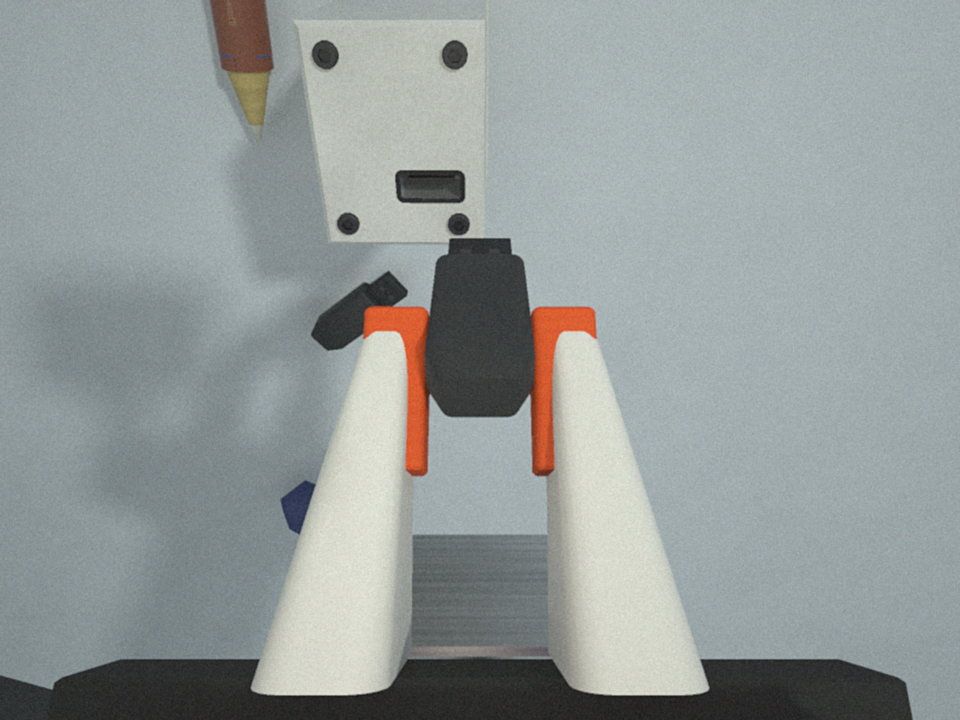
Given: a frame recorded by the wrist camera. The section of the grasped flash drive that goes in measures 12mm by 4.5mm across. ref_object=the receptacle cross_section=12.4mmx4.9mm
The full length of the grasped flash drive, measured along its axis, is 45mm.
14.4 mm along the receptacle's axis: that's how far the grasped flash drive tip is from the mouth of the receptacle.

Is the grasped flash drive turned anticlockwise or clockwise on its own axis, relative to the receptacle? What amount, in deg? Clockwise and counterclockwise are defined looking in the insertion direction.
0°
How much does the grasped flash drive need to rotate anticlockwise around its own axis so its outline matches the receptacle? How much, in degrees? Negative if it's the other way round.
0
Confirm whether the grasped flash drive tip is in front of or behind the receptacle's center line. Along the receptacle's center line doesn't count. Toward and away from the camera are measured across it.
behind
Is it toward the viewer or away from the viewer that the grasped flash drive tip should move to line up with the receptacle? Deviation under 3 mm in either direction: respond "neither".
toward
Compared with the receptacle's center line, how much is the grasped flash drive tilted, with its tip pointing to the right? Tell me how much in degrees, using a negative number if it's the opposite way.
-1
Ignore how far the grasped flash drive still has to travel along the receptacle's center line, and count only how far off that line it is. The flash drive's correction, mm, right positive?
-12 mm
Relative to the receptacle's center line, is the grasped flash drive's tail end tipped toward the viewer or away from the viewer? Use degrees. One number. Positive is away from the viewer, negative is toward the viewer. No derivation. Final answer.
1
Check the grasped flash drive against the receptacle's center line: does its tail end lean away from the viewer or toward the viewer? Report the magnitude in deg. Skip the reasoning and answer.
away, 1°
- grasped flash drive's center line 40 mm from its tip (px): (479, 375)
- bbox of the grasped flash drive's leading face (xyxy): [449, 237, 510, 258]
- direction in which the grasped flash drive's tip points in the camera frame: [0.00, -0.60, 0.80]
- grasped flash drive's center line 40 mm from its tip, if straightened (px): (475, 369)
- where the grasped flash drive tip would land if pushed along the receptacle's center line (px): (481, 219)
